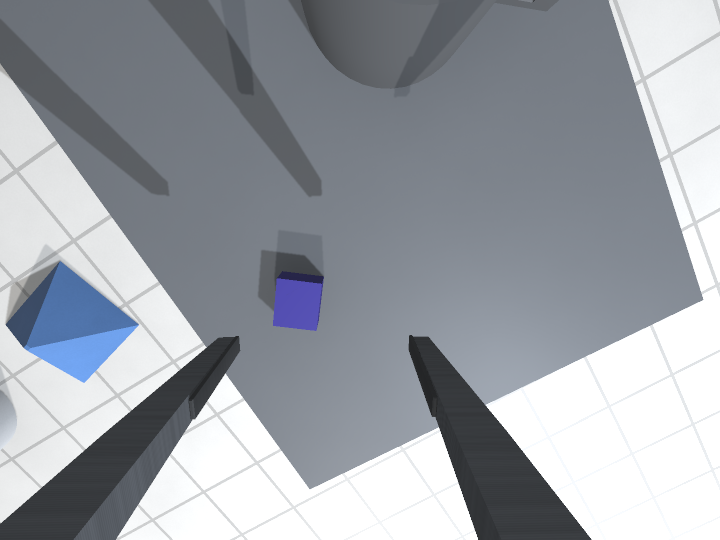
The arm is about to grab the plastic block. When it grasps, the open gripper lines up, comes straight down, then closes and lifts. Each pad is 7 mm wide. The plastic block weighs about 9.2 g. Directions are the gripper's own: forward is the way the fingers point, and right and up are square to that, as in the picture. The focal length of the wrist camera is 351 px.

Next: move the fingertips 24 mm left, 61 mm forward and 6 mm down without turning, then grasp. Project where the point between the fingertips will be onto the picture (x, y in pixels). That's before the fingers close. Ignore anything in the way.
(290, 305)

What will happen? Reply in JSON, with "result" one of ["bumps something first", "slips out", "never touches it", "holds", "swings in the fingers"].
{"result": "holds"}

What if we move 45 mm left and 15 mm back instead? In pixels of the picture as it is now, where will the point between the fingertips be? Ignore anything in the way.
(193, 362)

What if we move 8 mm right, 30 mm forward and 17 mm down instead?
(345, 347)

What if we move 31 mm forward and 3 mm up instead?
(329, 308)

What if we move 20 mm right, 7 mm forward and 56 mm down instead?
(372, 449)
